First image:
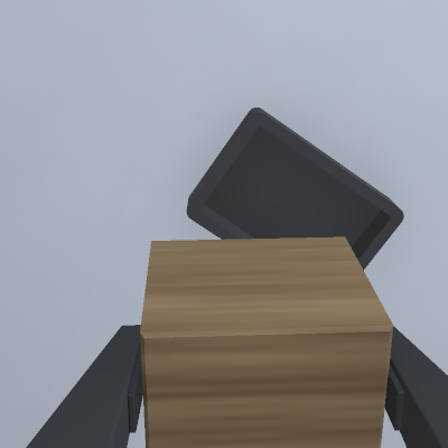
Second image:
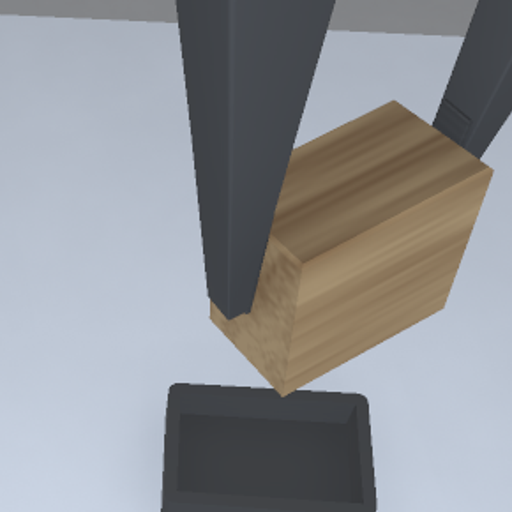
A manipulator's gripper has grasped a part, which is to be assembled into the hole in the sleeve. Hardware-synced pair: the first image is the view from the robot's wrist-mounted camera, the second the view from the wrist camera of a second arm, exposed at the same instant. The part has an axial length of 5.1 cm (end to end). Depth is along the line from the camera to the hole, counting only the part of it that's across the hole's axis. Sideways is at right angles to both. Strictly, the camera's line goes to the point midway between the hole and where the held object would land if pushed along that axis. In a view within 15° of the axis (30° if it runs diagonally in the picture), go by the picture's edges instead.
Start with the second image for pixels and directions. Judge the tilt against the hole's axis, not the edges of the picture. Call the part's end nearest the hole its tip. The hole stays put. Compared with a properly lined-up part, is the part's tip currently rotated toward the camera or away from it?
The tip is rotated 2° toward the camera.
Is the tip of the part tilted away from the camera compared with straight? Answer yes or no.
no
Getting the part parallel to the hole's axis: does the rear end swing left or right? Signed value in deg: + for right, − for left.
6
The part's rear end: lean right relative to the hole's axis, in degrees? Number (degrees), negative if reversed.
-6
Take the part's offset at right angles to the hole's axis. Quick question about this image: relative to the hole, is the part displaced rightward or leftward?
It's displaced rightward.
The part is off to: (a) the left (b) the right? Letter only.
b
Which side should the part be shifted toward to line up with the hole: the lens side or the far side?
the lens side
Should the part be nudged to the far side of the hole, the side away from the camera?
No
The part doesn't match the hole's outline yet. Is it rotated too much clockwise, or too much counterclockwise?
It's rotated too much counterclockwise.
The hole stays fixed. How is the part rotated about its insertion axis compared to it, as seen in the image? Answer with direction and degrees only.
counterclockwise 35 degrees
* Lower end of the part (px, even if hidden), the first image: (247, 291)
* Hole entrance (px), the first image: (295, 214)
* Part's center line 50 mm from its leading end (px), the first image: (266, 394)
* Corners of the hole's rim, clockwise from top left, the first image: (259, 125), (391, 217), (329, 297), (198, 211)
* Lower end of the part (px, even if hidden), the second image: (324, 315)
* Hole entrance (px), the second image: (268, 446)
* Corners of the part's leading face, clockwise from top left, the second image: (213, 321), (361, 244), (437, 310), (282, 395)
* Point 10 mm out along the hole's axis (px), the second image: (273, 430)
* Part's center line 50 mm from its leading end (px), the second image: (350, 180)
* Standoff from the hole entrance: 4.38 cm
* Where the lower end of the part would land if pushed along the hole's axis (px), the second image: (294, 395)
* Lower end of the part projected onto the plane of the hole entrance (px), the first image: (242, 244)
